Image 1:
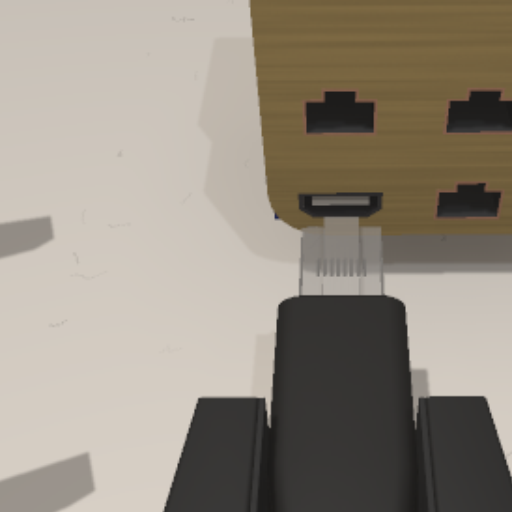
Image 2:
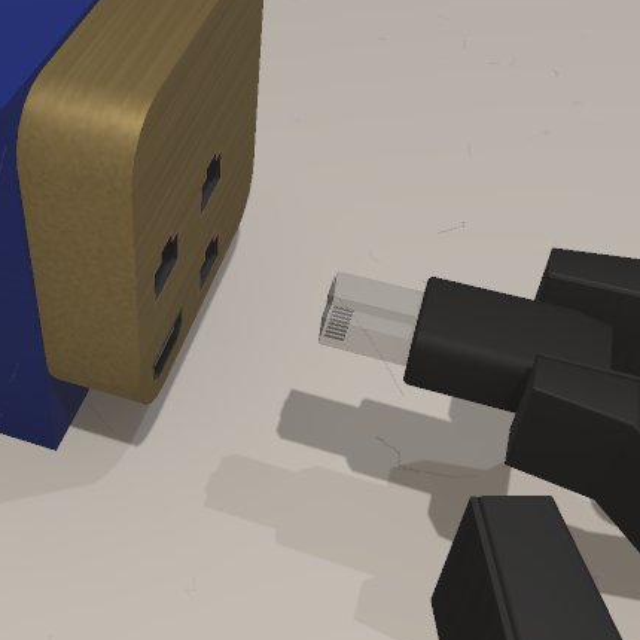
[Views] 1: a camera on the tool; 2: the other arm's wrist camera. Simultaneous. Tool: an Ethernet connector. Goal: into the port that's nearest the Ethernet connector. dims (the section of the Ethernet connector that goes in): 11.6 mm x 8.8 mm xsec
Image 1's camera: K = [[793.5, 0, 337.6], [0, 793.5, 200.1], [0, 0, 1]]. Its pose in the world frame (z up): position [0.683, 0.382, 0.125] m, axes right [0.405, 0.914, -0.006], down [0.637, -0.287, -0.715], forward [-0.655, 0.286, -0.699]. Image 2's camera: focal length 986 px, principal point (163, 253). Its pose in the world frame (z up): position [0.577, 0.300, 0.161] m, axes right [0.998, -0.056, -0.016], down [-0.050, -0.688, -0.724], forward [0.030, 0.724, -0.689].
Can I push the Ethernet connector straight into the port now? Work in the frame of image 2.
Yes. It's lined up and straight, so push it straight in.
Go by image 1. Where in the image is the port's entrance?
(340, 117)
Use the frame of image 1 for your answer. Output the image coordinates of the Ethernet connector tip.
(341, 241)
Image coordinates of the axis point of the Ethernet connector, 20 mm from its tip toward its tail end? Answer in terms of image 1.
(341, 352)
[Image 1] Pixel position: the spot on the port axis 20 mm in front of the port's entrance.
(340, 196)
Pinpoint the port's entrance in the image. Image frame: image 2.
(166, 266)
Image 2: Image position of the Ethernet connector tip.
(328, 307)
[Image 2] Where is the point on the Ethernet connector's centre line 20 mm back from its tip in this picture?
(445, 336)
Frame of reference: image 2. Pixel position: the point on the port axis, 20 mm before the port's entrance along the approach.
(274, 293)
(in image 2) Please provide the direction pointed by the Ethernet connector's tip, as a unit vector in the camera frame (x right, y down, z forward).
[-0.94, -0.23, 0.27]
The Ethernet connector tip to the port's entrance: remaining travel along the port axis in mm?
29.6 mm
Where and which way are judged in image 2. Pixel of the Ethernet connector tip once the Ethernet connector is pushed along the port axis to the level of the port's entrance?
(166, 266)
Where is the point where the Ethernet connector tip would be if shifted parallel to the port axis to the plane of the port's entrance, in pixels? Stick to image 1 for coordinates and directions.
(340, 118)
